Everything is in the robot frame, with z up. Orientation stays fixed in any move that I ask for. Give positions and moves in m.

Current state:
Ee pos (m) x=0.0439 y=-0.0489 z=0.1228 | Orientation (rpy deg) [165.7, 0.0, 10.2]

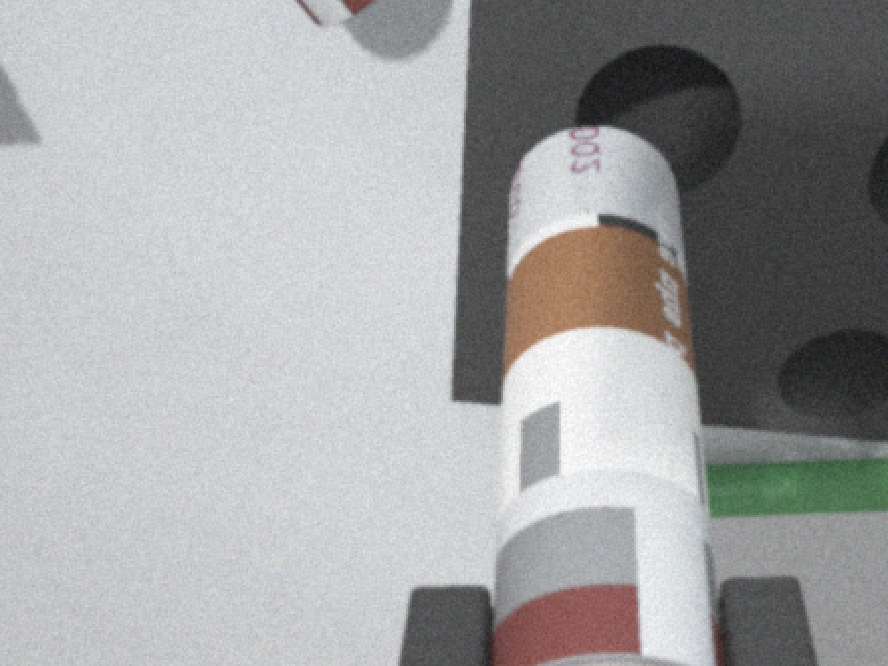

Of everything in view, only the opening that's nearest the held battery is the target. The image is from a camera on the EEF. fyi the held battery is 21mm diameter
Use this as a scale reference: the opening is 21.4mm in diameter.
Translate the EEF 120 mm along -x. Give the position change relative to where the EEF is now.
x=-0.1200 y=0.0000 z=0.0000
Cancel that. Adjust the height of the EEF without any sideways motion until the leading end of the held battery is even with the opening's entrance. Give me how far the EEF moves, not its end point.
x=0.0000 y=0.0000 z=-0.0105
